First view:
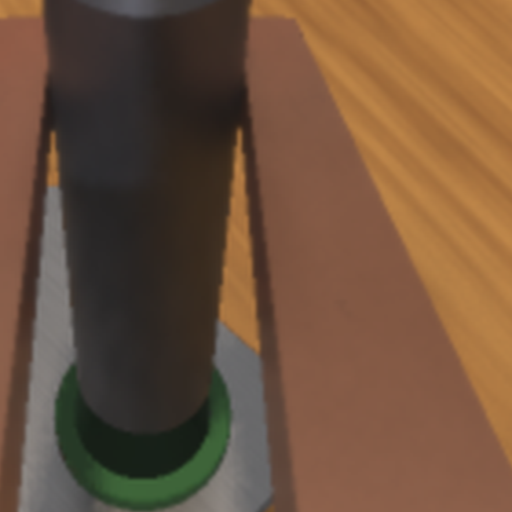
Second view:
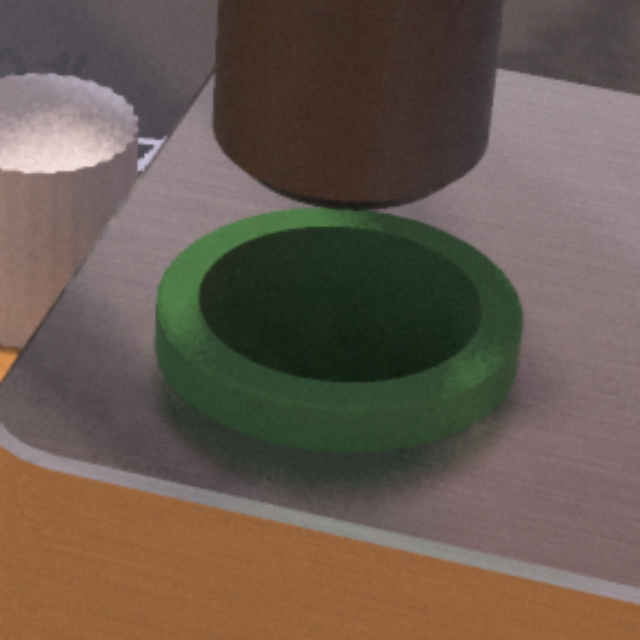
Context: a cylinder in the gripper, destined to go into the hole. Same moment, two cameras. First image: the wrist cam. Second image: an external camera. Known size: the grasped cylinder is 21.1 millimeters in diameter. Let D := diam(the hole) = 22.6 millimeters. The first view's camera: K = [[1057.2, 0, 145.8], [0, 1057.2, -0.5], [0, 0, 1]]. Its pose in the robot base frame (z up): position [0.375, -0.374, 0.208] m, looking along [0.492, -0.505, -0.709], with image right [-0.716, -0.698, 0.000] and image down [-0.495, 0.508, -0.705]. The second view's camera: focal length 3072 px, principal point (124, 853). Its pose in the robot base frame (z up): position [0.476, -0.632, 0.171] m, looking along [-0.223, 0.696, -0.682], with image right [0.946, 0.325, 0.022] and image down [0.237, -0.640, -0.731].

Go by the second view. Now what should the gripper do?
It's lined up and straight, so guide it straight in.

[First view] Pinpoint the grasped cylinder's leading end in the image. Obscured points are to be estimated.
(144, 371)

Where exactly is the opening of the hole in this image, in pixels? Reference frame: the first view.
(142, 409)

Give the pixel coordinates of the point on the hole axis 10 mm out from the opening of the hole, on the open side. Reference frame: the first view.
(142, 382)

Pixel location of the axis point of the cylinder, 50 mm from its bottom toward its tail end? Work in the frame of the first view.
(145, 183)

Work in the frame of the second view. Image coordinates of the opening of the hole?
(340, 301)

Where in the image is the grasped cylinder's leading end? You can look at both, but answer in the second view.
(348, 151)

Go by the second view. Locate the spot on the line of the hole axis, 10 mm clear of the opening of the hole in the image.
(349, 191)

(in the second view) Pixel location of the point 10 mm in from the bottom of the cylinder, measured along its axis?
(358, 32)

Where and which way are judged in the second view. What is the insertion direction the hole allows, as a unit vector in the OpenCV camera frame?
[-0.02, 0.73, 0.68]

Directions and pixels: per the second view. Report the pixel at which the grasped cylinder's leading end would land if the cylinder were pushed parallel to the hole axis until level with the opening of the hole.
(336, 302)

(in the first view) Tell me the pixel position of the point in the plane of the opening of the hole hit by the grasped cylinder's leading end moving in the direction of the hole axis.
(144, 409)
